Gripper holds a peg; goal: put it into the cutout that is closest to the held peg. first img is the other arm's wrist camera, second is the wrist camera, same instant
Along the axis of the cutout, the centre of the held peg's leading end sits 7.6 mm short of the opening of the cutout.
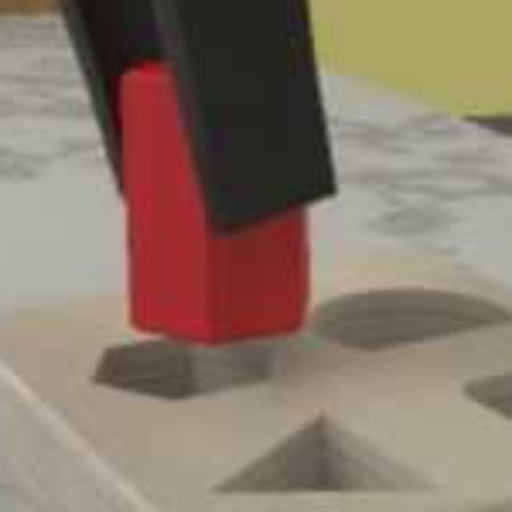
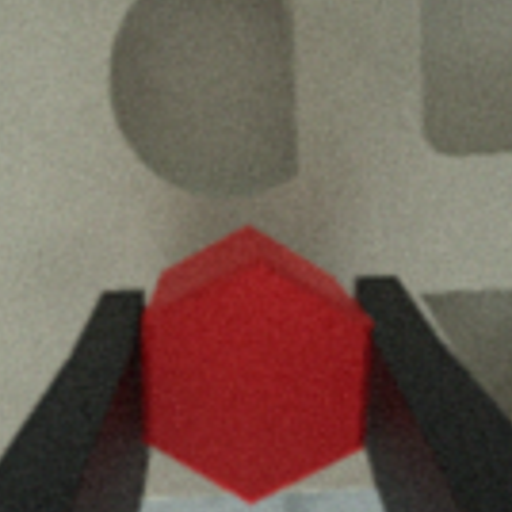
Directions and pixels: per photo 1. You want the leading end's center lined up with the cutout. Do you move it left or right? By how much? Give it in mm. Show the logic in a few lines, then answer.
Leading end at (222, 319), cutout at (184, 364)
Gap along the axis ≈ 7.6 mm
Pushed straight in, it lands at (223, 358)
Its miss has a component of 39.9 px right
Scale that way ≈ 5.44 px/mm
Offset = 39.9 / 5.44 = 7.3 mm
Answer: Left, 7.3 mm

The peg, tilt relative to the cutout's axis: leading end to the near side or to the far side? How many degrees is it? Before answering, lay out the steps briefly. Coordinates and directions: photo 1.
If it were straight, the peg would be seen about 72° from end-on
It's seen about 73° from end-on
Its back end leans 73 - 72 = 1° to the far side, so its leading end points to the near side
Answer: Near side, 1°

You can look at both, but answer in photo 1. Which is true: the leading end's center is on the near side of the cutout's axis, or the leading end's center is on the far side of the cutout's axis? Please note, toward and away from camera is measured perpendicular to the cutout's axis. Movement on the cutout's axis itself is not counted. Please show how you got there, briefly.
Photo 1: leading end at (222, 319), cutout at (184, 364)
Photo 2: leading end at (244, 321), cutout at (239, 353)
Let g be the gap along the axis, d the offset away from photo 1's camera, and s the offset to the right in photo 1
s ≈ 7.3 mm
In photo 1 it looks 8.0 mm out along the axis: 0.94 g + 0.34 d - 0.01 s = 8.0
In photo 2 it looks 2.1 mm across the axis (right is positive): -0.82 d + 0.57 s = 2.1
Solving: g = 7.7 mm, d = 2.5 mm
Answer: Far side

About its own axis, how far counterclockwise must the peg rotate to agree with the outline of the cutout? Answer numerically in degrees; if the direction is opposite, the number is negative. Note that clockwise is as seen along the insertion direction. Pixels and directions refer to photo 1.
5

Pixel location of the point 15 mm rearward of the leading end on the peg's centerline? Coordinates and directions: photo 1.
(221, 239)

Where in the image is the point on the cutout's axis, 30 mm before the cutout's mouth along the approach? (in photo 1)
(179, 204)

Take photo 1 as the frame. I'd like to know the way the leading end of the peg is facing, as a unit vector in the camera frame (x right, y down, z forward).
[0.00, 0.97, 0.23]

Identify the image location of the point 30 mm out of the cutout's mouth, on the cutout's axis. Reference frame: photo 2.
(249, 396)

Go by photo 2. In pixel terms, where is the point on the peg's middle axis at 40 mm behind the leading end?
(253, 374)

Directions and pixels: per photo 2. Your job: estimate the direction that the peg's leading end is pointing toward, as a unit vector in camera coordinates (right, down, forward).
[0.05, -0.20, 0.98]

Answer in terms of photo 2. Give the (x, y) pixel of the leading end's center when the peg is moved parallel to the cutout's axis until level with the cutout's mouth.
(242, 313)
